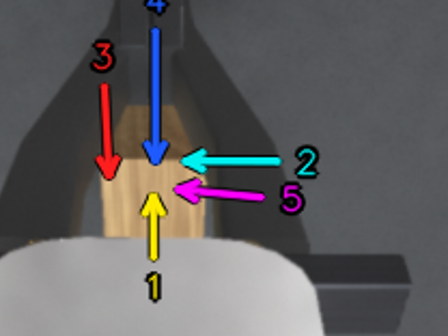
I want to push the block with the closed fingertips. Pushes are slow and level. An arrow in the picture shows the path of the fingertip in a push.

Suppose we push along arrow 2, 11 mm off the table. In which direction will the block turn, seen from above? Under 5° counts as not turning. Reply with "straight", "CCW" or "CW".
CCW
